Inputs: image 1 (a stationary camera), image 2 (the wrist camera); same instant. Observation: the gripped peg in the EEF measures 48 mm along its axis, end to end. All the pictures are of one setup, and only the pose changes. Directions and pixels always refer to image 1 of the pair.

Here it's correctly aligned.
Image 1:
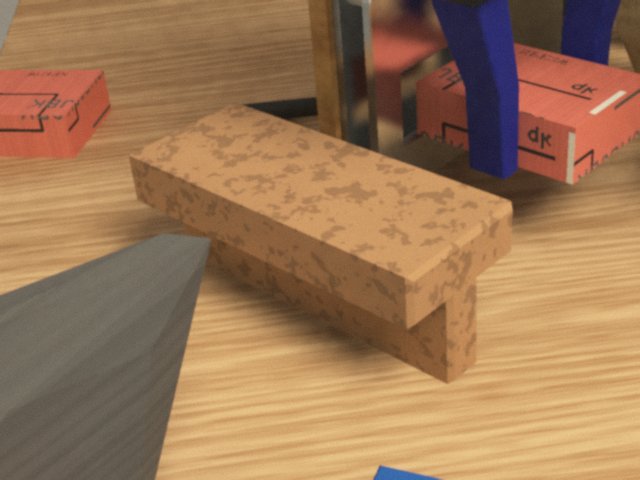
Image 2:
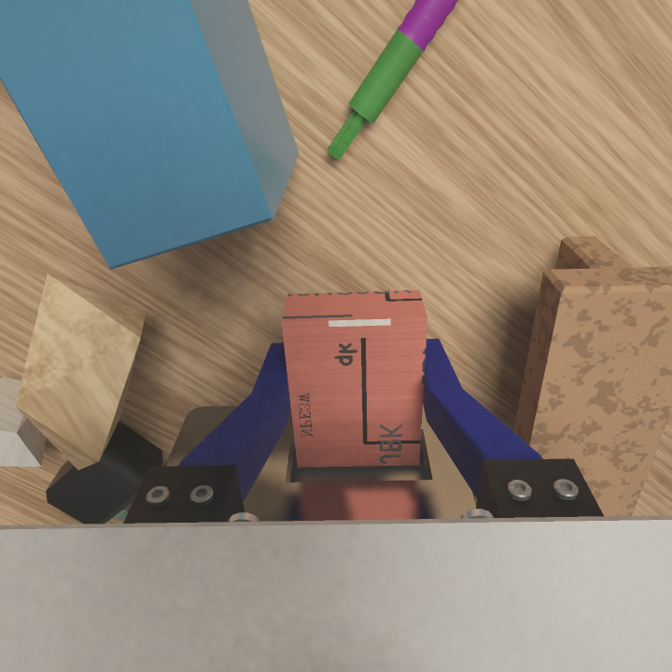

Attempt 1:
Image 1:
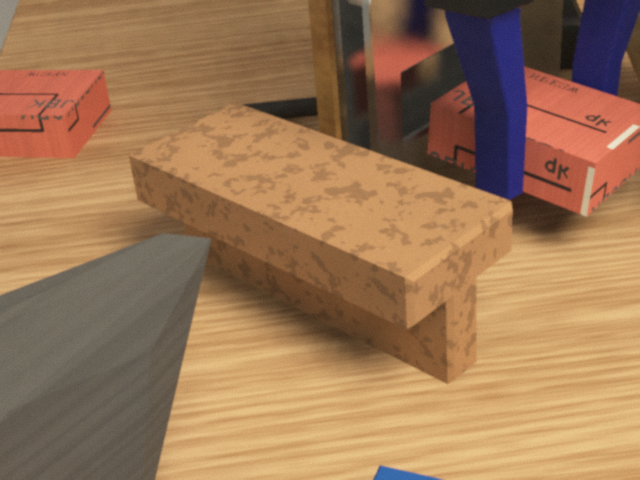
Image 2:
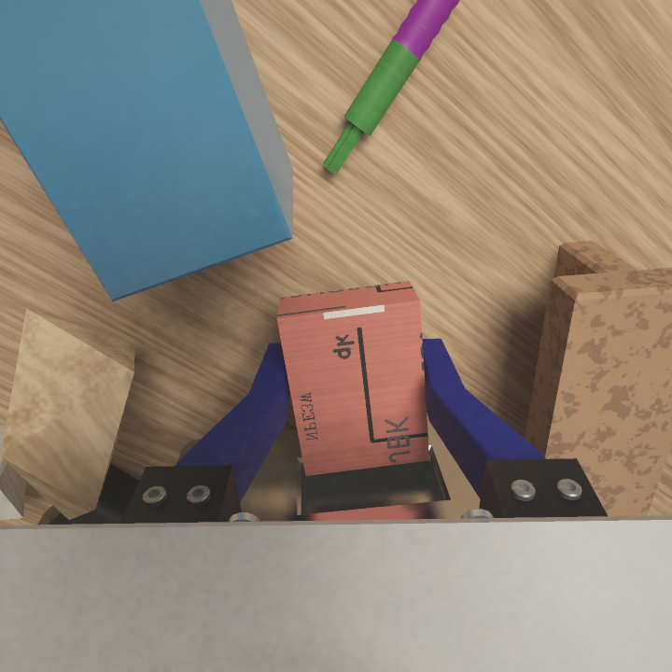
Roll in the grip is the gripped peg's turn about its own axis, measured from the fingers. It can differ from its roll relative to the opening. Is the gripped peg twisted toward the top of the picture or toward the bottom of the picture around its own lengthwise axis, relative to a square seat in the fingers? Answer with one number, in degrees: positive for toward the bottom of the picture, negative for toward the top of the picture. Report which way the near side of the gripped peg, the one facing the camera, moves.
4
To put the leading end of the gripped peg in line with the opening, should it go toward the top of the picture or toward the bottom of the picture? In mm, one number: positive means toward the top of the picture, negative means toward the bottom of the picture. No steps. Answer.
5
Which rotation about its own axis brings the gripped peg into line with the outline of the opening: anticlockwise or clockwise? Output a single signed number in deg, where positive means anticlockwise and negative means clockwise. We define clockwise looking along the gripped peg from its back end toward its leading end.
1
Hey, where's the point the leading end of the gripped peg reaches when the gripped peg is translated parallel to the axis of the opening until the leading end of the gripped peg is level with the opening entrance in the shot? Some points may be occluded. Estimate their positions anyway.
[450, 101]
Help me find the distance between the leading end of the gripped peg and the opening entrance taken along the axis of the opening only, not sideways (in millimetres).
5 mm
